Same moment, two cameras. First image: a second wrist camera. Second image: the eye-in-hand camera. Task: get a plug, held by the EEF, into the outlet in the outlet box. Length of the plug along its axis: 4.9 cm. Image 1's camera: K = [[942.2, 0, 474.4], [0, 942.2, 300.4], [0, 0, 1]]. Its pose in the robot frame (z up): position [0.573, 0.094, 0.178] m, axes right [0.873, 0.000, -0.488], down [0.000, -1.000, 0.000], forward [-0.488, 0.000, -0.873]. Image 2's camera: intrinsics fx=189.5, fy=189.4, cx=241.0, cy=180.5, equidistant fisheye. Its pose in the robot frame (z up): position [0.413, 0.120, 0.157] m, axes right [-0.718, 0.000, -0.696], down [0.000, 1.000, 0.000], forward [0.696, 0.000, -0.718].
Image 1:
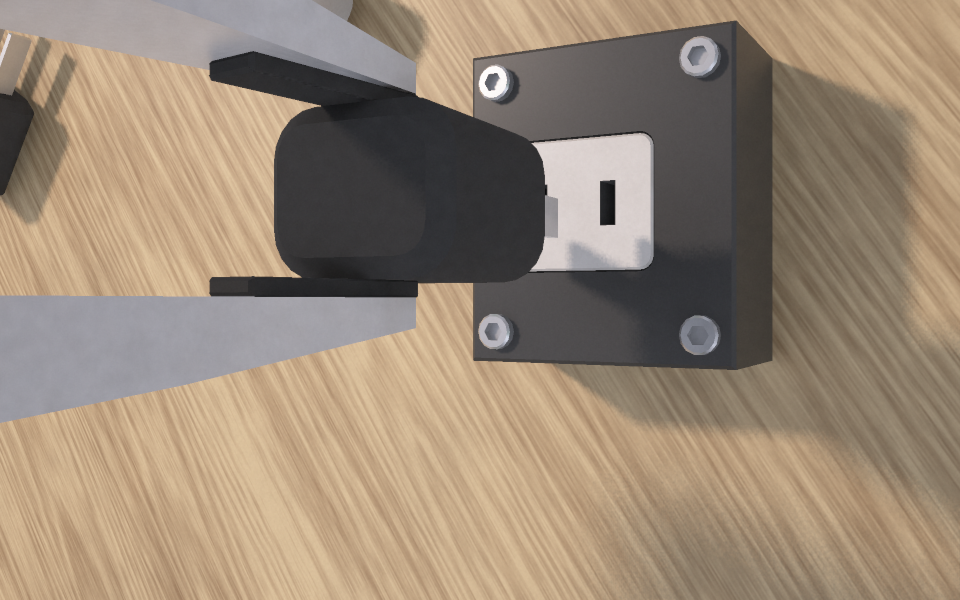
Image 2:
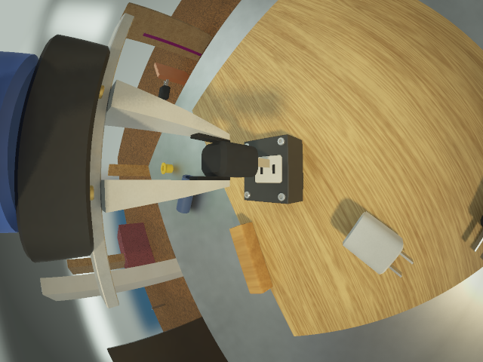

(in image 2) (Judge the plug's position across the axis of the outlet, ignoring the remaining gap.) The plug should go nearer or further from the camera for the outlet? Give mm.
Further, 4 mm.
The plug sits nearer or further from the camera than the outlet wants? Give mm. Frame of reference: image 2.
Nearer, 4 mm.
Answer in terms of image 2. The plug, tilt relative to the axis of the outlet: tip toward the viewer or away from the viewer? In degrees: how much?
Toward, 3°
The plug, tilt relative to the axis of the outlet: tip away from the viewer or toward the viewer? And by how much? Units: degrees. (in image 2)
Toward, 3°
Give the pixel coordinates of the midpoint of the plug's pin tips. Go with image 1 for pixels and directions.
(518, 220)
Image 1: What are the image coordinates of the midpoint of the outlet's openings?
(573, 204)
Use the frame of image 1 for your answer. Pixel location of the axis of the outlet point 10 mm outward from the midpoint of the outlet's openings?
(549, 199)
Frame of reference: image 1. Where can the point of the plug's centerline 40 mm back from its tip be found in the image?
(389, 196)
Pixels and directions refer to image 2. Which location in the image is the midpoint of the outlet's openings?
(267, 169)
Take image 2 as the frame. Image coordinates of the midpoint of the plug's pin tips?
(262, 164)
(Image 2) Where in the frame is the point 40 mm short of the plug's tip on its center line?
(222, 160)
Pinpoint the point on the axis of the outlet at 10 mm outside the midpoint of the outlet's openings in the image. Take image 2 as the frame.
(260, 168)
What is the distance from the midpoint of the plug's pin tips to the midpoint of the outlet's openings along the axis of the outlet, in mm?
12 mm
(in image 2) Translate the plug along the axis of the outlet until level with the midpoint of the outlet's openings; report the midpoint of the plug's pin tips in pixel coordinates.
(271, 165)
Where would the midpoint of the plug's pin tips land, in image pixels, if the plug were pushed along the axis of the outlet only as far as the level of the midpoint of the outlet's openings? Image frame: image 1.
(549, 225)
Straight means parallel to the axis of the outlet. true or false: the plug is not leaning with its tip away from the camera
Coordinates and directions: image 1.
false
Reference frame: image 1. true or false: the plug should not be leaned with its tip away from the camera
true
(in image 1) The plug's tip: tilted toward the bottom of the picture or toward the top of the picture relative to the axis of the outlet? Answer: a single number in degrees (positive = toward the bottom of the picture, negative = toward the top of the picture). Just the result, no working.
1
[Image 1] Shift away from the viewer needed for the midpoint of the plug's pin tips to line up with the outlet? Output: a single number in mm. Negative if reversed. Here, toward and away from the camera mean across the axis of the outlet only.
-4
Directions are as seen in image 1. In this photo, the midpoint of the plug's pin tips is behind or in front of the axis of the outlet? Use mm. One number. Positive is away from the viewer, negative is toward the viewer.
4
